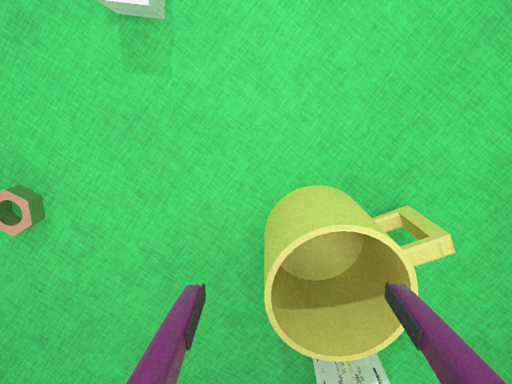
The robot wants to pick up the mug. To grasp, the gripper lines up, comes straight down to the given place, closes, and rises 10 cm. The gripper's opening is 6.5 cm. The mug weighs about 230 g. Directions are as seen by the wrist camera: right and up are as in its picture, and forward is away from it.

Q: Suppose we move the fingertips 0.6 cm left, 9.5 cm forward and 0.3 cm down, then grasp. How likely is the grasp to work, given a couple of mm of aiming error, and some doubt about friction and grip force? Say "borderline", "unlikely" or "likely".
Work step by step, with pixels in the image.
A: Open fingertips: (218, 252) and (319, 252)
Their height above the table: 5.4 cm
Way in: clear.
The fingers overlap it by 3.7 cm from their tips.
Width at the pads: 0.3 cm
Once gripped, the pads press on it head-on.
Weight: about 230 g
Center of mass: (332, 252), 4.4 cm horizontally from the middle of where it's gripped
The pads can hold that.
Answer: likely

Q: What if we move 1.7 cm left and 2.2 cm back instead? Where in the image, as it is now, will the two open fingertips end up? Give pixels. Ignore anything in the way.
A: (137, 312) and (355, 312)

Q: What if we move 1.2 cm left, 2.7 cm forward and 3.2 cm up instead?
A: (187, 201) and (333, 200)

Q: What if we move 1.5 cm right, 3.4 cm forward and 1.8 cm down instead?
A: (249, 308) and (389, 307)

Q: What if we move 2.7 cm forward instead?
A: (214, 273) and (361, 272)

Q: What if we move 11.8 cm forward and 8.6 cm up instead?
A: (230, 122) and (321, 120)
